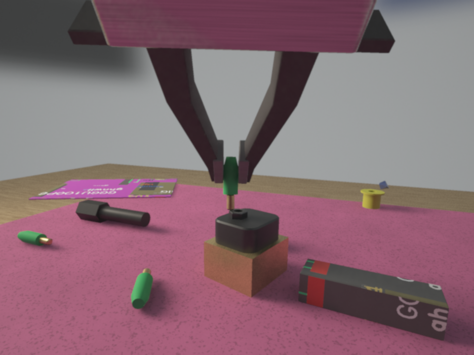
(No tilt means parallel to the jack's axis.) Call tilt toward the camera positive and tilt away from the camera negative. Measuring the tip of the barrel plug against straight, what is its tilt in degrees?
+8°
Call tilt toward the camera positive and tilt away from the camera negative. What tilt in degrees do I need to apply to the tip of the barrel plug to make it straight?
-8°
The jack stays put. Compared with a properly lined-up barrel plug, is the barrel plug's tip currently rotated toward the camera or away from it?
The tip is rotated 8° toward the camera.
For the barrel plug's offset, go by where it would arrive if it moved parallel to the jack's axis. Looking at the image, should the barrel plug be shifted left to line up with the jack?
No
